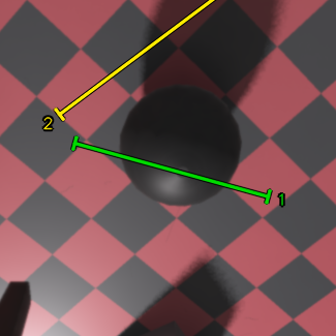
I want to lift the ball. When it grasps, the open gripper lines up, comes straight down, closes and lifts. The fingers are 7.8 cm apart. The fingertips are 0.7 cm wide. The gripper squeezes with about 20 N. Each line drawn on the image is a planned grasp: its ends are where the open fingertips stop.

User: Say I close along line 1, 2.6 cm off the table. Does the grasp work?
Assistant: Yes
